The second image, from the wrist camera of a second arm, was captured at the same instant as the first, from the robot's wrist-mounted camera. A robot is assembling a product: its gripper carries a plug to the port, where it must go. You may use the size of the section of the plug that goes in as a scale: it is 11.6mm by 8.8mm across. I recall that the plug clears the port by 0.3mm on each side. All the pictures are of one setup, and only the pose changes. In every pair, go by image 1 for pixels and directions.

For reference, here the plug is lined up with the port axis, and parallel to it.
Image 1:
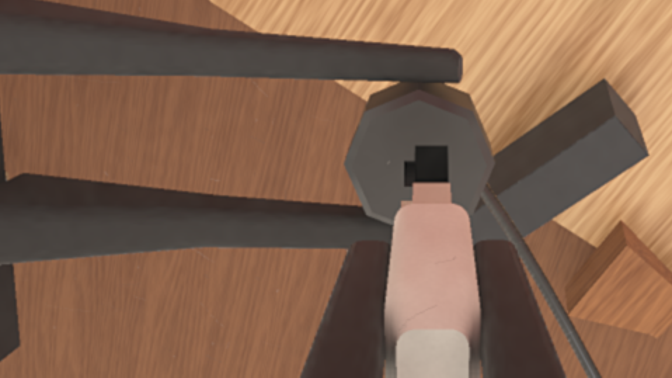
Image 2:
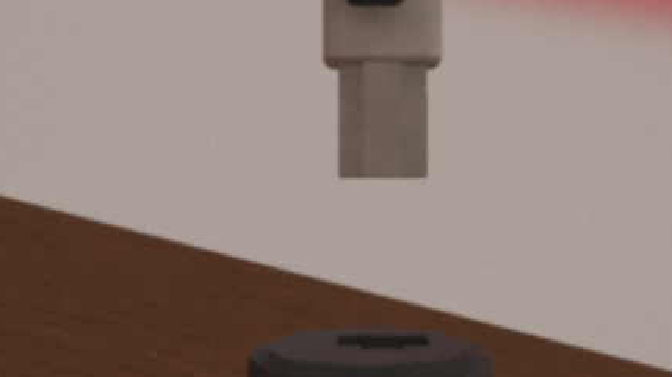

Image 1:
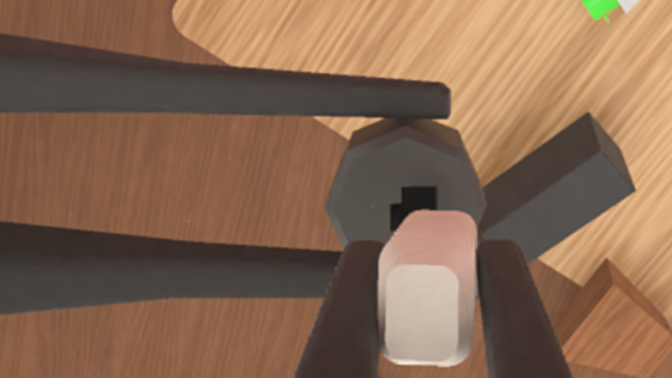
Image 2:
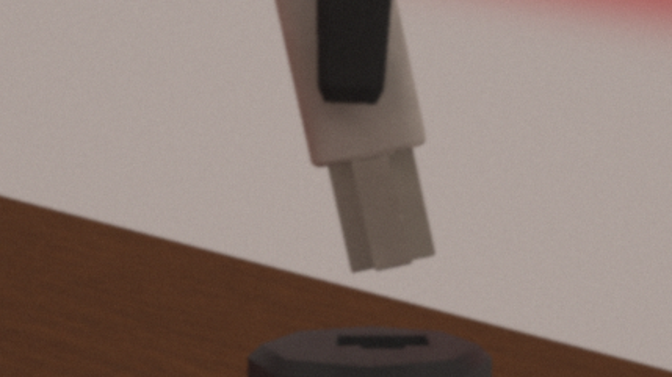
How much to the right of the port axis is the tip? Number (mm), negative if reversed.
+4.1
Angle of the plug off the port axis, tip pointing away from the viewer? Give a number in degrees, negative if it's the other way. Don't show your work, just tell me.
+13
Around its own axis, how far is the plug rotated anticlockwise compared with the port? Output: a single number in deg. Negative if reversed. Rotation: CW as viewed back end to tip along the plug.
-1
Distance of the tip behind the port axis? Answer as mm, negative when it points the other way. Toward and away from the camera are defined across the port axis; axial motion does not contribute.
+1.9
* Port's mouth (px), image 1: (419, 216)
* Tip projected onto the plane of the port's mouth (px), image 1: (441, 224)
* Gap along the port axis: 10.3 mm

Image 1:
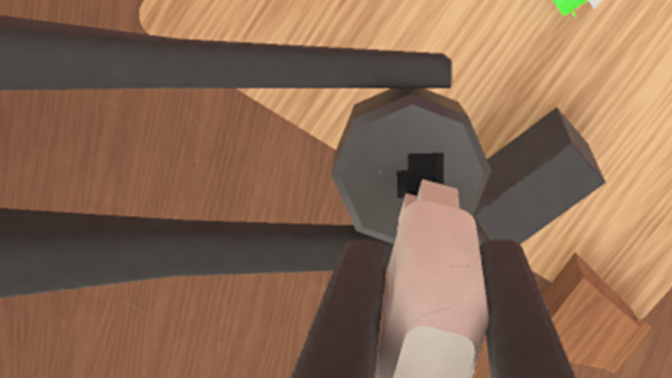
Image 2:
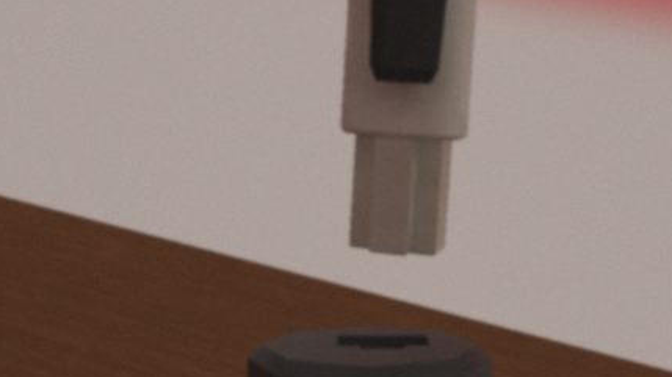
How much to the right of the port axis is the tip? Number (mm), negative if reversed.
-0.7
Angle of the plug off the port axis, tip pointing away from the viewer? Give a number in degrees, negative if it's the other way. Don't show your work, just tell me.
-2
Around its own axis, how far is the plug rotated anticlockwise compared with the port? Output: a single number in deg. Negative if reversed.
-15
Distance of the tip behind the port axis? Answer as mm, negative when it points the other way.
+1.9
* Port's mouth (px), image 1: (426, 183)
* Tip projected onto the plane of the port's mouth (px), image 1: (425, 193)
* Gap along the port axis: 12.3 mm
